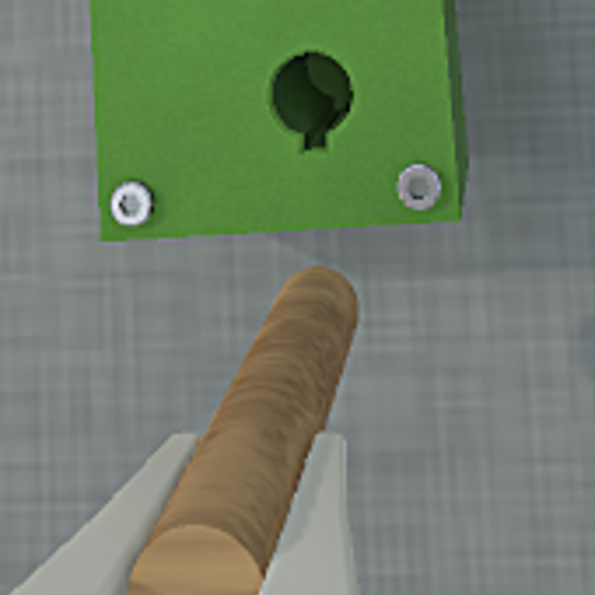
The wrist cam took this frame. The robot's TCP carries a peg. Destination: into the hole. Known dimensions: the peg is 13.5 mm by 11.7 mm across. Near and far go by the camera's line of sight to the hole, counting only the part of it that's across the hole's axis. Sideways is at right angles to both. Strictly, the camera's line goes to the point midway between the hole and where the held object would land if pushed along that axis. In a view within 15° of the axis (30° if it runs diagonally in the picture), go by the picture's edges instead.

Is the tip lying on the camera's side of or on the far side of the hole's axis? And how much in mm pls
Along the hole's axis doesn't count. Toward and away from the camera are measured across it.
22.5 mm to the far side

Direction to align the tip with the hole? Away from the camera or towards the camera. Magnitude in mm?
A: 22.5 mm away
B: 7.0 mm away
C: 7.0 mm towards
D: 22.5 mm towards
D

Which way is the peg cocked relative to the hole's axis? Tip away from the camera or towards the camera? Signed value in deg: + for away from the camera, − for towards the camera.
1.0

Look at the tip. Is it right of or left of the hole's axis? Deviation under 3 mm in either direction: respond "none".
Right

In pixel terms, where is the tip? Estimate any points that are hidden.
(317, 310)

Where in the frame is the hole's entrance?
(311, 95)

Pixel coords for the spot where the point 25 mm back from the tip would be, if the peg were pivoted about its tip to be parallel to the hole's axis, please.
(279, 397)

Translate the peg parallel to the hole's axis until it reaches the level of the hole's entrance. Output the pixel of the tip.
(325, 292)
